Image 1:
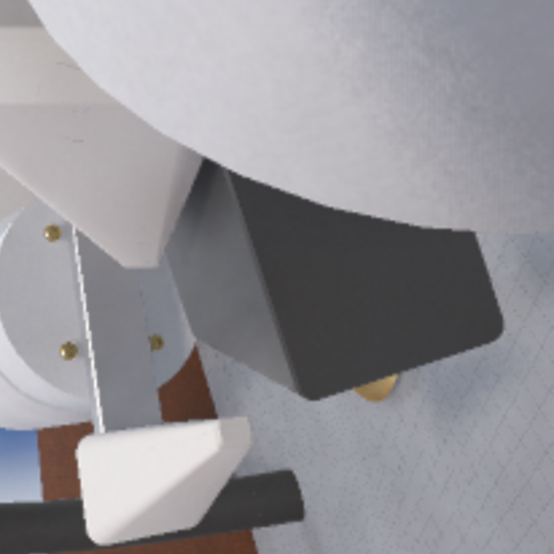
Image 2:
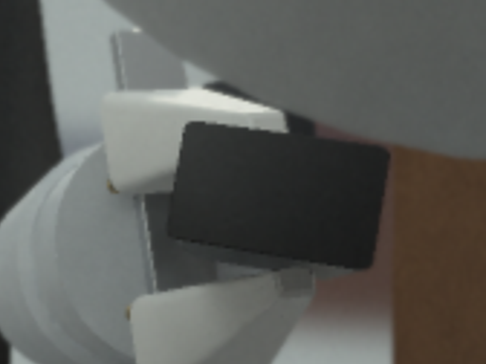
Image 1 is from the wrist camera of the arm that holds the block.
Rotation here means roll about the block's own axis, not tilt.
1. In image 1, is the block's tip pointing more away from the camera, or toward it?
away
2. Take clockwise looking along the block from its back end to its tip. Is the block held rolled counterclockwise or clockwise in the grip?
counterclockwise
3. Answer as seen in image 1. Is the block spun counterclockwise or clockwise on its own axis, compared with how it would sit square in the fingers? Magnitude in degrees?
counterclockwise, 18.6 deg
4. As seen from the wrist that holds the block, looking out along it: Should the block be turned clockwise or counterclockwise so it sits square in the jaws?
clockwise
